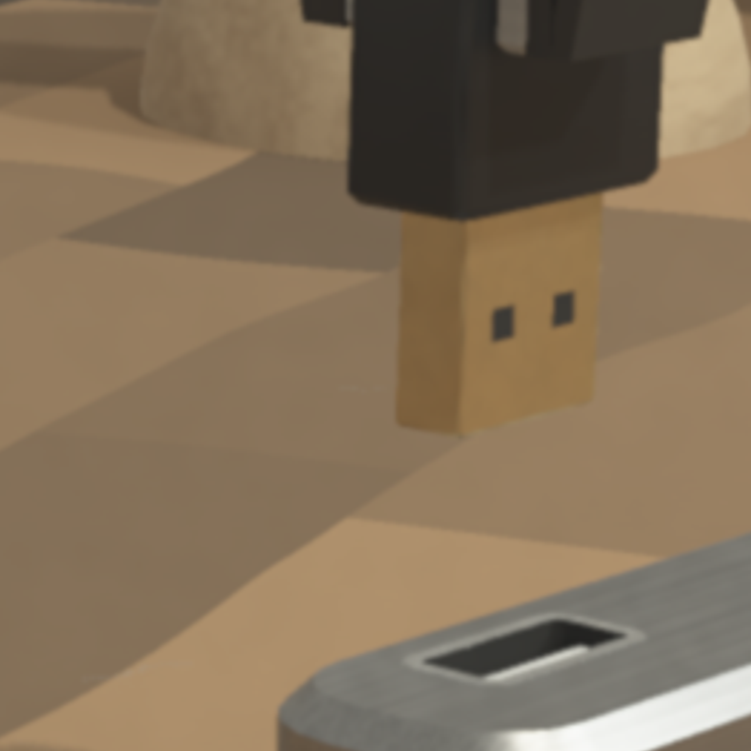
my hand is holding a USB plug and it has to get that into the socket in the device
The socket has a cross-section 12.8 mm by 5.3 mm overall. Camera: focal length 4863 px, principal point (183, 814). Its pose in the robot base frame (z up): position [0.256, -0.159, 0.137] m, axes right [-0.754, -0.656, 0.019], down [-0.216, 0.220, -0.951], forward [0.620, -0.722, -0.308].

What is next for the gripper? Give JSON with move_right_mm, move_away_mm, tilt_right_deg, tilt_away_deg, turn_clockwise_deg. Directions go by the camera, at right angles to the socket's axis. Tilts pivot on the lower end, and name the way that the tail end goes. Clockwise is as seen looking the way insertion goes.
{"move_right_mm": 2.1, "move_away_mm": 2.8, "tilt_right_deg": 0, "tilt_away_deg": 0, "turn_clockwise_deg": 0}
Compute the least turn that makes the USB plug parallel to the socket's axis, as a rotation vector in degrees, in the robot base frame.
[0, 0, 0]
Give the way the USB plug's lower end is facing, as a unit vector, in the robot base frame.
[0.00, 0.00, -1.00]
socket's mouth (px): (525, 649)
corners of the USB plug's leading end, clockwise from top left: (392, 425), (529, 390), (596, 403), (459, 440)
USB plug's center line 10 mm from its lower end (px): (502, 229)
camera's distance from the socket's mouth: 26.8 cm
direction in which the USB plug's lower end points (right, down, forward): [-0.02, 0.95, 0.31]
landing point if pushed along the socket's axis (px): (485, 661)
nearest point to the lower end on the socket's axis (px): (535, 404)
